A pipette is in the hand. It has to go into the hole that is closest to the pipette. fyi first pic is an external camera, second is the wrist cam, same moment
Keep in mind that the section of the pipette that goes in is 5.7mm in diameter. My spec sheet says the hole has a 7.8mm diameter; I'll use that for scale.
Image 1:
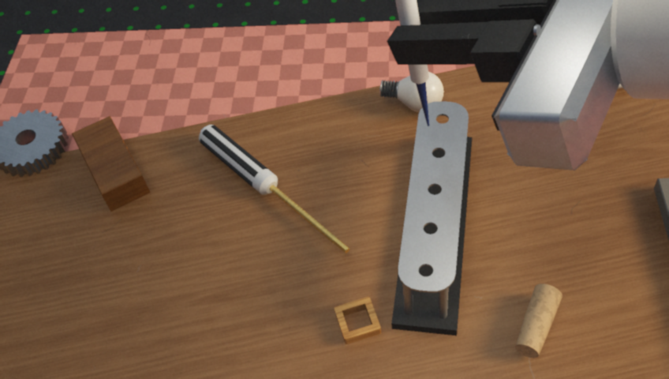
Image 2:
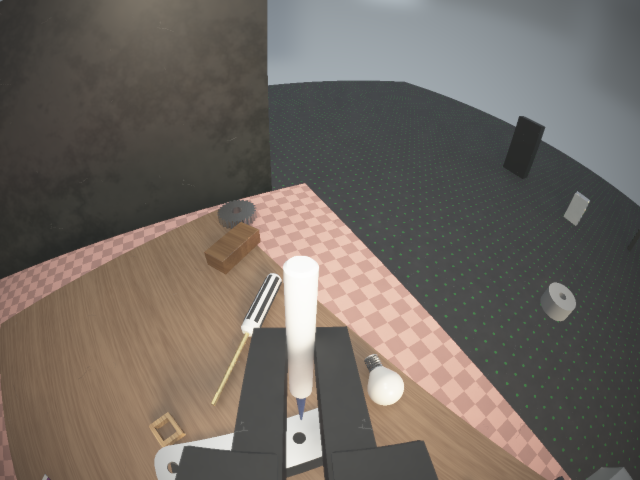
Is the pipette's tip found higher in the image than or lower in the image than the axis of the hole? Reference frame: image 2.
Higher
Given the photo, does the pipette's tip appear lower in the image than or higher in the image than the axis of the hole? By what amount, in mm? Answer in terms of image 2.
7.3 mm higher
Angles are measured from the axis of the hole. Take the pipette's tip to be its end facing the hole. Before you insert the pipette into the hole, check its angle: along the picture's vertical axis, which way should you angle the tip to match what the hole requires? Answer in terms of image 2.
Up
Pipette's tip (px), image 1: (428, 125)
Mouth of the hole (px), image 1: (438, 152)
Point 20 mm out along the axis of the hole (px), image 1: (439, 129)
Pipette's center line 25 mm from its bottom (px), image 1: (422, 92)
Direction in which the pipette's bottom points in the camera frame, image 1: [0.22, 0.65, 0.73]
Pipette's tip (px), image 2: (301, 419)
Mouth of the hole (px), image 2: (299, 437)
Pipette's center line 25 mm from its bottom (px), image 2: (301, 399)
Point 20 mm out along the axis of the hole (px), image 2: (298, 431)
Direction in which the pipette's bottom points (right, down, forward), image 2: [-0.05, 0.85, 0.53]
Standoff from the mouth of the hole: 18.7 mm
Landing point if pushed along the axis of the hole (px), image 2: (301, 426)
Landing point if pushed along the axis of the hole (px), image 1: (428, 146)
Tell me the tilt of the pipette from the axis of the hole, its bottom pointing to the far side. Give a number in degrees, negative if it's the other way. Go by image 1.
-4
